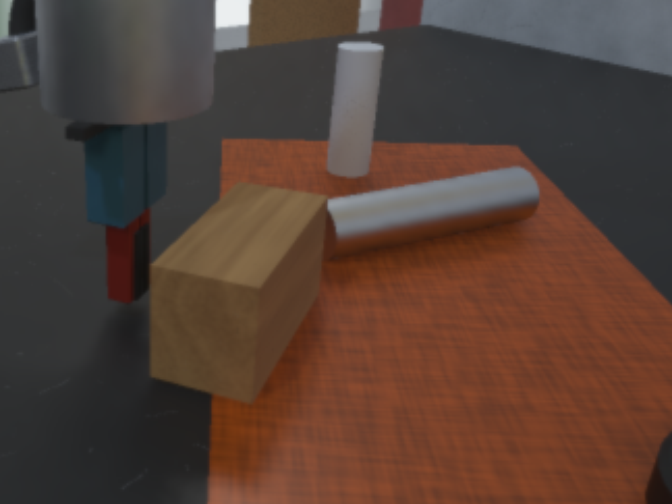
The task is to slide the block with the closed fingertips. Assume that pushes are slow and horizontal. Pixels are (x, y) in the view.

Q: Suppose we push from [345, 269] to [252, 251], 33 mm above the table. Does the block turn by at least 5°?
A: Yes.
